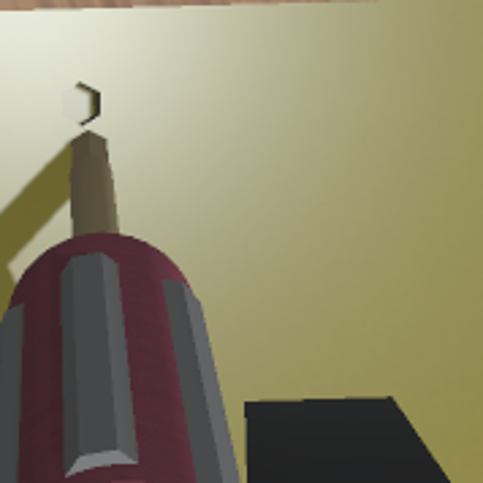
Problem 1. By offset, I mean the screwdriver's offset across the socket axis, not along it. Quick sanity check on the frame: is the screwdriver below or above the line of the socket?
Below
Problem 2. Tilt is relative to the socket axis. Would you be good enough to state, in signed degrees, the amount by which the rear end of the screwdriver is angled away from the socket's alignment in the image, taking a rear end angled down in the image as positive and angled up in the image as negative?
+10°
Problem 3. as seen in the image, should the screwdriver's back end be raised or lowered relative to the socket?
it should be raised.
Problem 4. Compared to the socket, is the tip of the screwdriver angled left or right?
Right.
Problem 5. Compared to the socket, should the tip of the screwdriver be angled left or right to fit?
Left.
